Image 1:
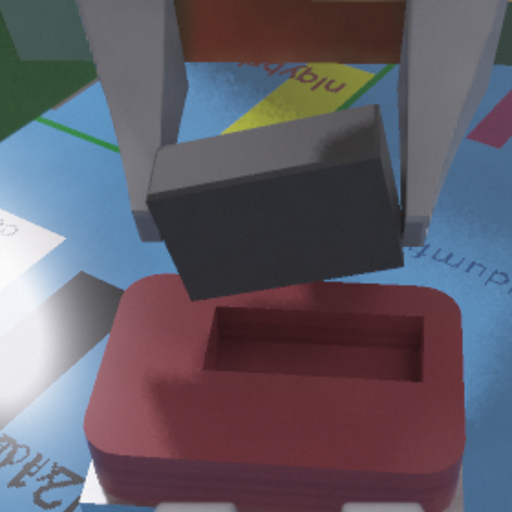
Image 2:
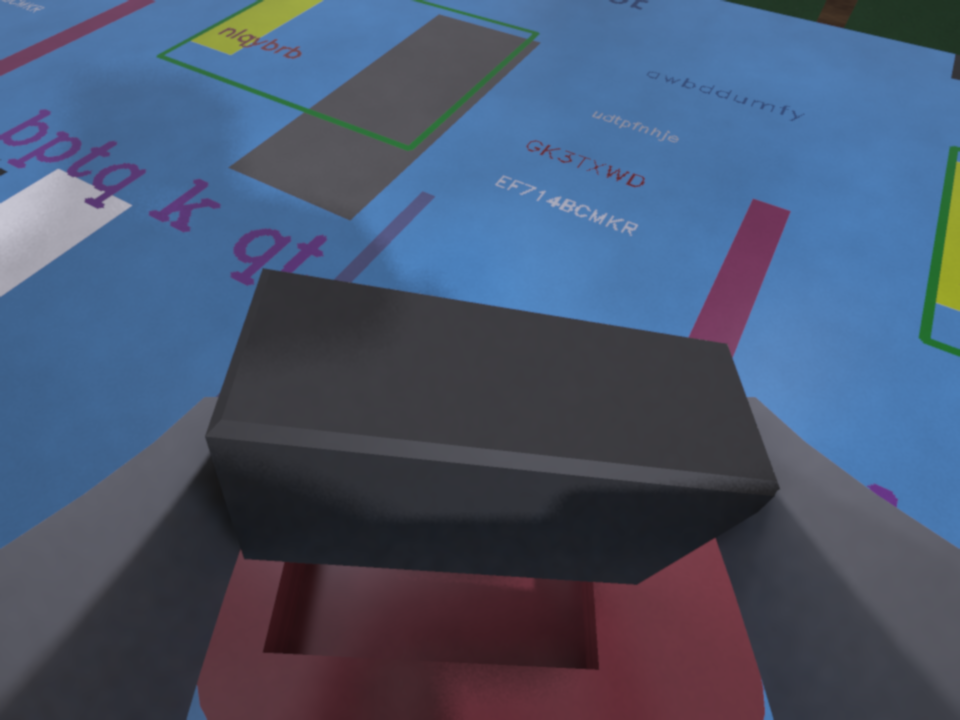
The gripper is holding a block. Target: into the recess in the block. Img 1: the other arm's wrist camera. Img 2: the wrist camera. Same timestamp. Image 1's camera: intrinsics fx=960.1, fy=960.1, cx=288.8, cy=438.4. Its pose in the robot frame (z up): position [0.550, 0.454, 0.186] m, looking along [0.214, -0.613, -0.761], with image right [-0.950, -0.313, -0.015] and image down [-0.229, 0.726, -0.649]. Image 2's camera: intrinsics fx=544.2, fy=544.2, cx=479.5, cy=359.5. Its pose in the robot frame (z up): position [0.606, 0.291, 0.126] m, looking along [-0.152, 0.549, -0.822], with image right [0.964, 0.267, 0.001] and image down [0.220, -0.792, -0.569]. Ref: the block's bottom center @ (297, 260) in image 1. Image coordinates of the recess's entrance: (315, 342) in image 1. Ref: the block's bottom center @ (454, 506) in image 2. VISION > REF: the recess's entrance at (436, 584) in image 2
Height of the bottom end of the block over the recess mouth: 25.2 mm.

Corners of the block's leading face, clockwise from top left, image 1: (204, 254), (398, 220), (400, 267), (197, 300)
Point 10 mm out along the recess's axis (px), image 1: (315, 308)
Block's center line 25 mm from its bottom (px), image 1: (263, 157)
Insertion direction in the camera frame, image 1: [0.02, 0.65, 0.76]
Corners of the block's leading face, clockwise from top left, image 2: (284, 434), (607, 469), (625, 578), (255, 553)
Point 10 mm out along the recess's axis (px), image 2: (431, 567)
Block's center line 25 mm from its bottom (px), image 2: (515, 387)
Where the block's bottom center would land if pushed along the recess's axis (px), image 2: (460, 563)
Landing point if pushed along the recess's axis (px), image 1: (298, 351)
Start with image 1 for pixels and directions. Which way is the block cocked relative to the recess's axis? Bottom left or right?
Right
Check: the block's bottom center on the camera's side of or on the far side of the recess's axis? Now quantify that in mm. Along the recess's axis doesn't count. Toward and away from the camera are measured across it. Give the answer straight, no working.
Camera's side, 2.9 mm
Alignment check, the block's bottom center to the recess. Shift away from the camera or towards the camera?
Away
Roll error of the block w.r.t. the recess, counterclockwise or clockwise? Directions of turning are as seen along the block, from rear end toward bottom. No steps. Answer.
Counterclockwise
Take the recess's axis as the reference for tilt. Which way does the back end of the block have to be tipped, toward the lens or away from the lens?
Away from the lens
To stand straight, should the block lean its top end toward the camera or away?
away
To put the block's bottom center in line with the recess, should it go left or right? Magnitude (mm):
Right, 3.7 mm
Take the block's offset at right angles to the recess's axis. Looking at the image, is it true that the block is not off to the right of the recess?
Yes
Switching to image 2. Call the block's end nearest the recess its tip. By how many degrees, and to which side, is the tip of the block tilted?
14° to the left
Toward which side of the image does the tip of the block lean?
Left
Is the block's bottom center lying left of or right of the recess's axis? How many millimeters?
Right, 3.6 mm
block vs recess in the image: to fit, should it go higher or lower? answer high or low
low
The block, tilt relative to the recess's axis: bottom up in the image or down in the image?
Down
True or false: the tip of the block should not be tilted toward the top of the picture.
False
